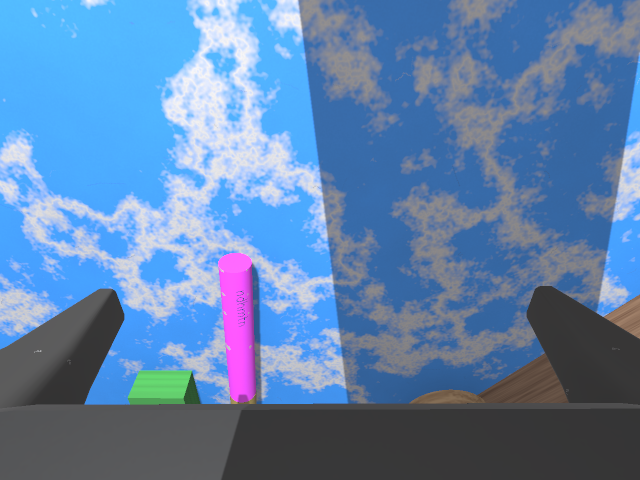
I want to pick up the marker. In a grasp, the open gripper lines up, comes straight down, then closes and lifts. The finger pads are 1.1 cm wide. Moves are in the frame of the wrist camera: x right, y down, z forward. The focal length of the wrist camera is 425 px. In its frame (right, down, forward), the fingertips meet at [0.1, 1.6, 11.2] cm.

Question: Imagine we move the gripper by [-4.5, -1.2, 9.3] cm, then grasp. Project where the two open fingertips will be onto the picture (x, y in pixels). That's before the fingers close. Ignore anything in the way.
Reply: [118, 249] and [341, 248]

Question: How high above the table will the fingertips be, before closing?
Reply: 0.5 cm

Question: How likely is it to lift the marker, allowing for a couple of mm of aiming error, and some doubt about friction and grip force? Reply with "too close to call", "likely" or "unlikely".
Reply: too close to call

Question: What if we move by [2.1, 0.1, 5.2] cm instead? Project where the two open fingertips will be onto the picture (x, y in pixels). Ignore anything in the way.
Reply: [237, 286] and [517, 284]

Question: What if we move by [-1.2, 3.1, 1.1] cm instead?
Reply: [97, 402] and [469, 401]
